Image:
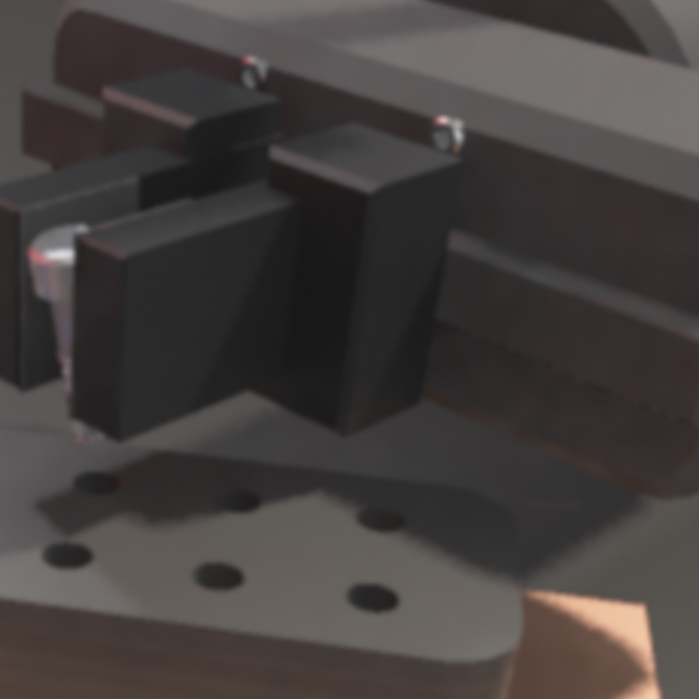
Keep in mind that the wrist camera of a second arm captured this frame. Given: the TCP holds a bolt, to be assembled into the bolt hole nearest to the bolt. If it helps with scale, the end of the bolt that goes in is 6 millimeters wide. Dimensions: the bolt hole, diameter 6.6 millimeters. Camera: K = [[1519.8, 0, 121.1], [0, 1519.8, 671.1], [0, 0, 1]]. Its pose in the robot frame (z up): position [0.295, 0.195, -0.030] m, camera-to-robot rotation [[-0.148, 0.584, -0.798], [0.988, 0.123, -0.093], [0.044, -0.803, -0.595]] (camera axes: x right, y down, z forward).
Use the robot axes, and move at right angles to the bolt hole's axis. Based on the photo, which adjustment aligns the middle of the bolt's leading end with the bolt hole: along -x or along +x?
+x
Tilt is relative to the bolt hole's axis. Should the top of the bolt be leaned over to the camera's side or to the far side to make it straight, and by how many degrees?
To the far side, 6 degrees.
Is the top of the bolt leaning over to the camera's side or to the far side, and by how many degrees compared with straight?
To the camera's side, 6 degrees.
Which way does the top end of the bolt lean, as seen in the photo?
Left
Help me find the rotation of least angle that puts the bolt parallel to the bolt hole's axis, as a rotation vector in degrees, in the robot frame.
[-8, -7, 0]
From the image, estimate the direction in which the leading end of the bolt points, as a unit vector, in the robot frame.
[-0.12, 0.14, -0.98]
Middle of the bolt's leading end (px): (94, 432)
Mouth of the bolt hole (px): (97, 482)
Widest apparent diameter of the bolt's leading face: 43 px
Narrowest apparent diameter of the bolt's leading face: 24 px
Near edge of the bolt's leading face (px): (94, 444)
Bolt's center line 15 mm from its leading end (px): (79, 331)
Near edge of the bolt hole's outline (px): (96, 495)
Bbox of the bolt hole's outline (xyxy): [72, 470, 122, 494]
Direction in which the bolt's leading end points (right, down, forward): [0.11, 0.74, 0.67]
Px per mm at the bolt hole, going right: 7.5
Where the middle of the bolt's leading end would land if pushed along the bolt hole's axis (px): (93, 476)
